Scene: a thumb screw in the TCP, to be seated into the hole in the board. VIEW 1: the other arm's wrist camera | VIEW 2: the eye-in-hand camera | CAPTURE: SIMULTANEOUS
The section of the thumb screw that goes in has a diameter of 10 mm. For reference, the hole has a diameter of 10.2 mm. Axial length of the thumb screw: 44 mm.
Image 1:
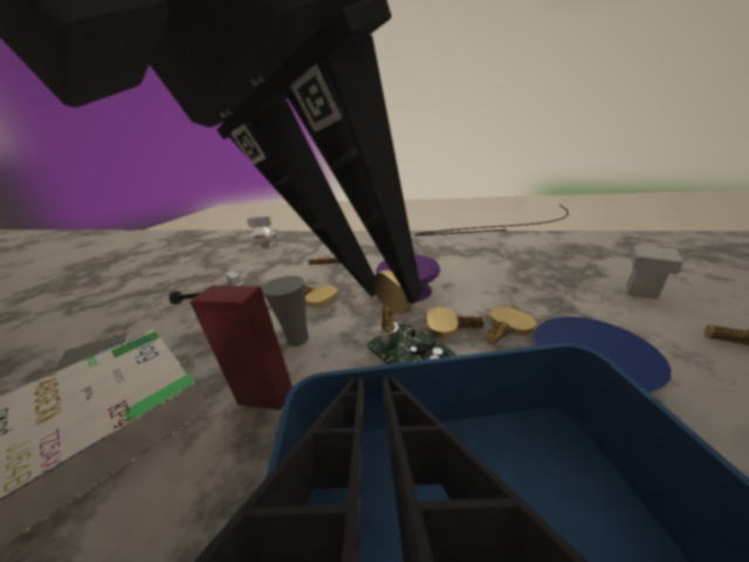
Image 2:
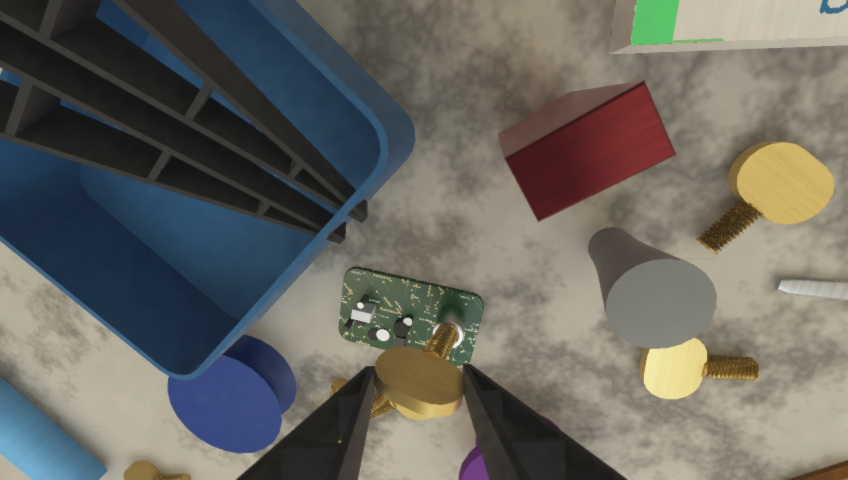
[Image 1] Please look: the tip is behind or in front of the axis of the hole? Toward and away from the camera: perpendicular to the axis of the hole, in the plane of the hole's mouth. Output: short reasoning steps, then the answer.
Image 1: tip at (386, 326), hole at (388, 326)
Image 2: tip at (447, 332), hole at (447, 335)
Let g be the gap along the axis, d the offset away from image 1's camera, and s the offset to the right in image 1
s ≈ -1.6 mm
In image 1 it looks 0.2 mm out along the axis: 0.8 g + 0.6 d = 0.2
In image 2 it looks -0.2 mm across the axis (right is positive): 0.77 d - 0.64 s = -0.2
Solving: g = 1.4 mm, d = -1.6 mm
Answer: in front
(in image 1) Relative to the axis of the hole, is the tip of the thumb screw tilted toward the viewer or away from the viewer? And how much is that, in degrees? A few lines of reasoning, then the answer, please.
If it were straight, the thumb screw would be seen about 53° from end-on
It's seen about 45° from end-on
Its rear end leans 53 - 45 = 8° toward the viewer, so its tip points away from the viewer
Answer: away, 8 degrees
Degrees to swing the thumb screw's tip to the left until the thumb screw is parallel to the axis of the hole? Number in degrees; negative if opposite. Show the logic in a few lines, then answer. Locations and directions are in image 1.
Tip at (386, 326)
30 mm back along its center line: (391, 295)
If it were straight, that would be at (383, 291)
The difference has a component of 7.6 px to the right
At about 1.48 px/mm, that's 7.6 / 1.48 = 5.1 mm
Its rear end leans asin(5.1 / 30) = 10° that way, so its tip points to the left
Answer: -10
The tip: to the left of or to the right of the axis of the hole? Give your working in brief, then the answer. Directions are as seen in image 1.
Tip at (386, 326), hole at (388, 326)
Gap along the axis ≈ 1.3 mm
Pushed straight in, it lands at (386, 328)
Its miss has a component of 2.1 px to the left
Scale that way ≈ 1.36 px/mm
Offset = 2.1 / 1.36 = 1.5 mm
Answer: left
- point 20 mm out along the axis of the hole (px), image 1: (387, 304)
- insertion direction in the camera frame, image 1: [0.08, 0.88, 0.47]
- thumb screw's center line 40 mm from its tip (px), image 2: (410, 393)
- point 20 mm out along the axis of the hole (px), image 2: (442, 363)
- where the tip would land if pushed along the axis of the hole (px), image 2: (448, 331)
